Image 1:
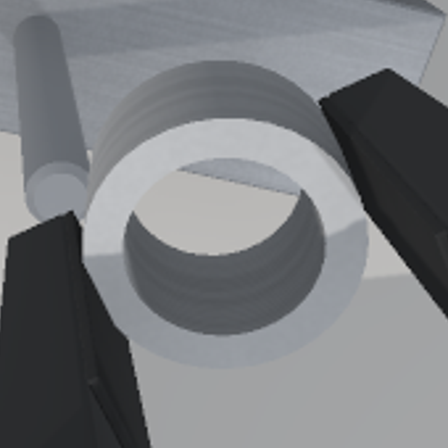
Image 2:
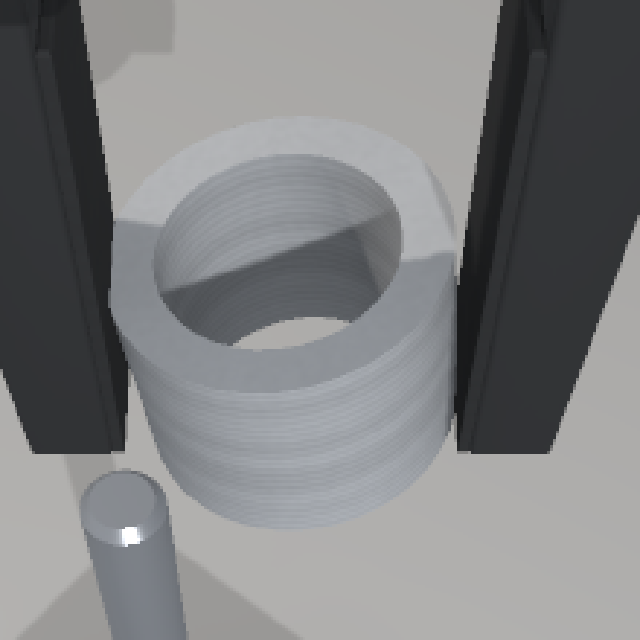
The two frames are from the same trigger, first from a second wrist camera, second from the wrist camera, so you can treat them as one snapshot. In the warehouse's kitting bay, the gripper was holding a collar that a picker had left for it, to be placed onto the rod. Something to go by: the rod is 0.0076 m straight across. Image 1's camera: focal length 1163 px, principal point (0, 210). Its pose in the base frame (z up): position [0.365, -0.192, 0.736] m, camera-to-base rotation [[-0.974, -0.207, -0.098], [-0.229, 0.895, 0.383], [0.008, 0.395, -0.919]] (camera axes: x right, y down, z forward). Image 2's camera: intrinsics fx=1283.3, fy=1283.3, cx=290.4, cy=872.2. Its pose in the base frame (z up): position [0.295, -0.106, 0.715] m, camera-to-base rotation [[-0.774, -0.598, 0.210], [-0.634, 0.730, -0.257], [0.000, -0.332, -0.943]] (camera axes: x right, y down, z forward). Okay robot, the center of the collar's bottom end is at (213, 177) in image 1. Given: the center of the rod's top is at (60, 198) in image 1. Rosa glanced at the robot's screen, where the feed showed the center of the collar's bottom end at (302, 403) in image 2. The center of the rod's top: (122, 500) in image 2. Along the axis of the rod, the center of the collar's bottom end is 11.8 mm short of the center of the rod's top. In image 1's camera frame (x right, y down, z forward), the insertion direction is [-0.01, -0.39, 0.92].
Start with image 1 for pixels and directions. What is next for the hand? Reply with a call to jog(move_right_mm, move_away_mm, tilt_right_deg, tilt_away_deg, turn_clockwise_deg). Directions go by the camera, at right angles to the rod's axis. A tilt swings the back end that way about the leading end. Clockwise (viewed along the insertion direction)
jog(-15.0, 2.5, 7, 0, 0)
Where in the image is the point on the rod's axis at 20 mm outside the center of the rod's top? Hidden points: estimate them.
(73, 283)
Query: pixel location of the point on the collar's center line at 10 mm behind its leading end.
(219, 224)
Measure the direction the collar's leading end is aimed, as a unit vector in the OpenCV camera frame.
[0.11, -0.43, 0.90]
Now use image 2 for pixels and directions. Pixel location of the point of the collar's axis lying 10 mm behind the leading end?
(286, 304)
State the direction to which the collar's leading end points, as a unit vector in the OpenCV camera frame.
[0.12, 0.34, 0.93]
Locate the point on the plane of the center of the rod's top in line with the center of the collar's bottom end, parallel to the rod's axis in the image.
(301, 497)
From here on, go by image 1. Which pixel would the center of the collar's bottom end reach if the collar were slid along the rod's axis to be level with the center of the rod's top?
(193, 135)
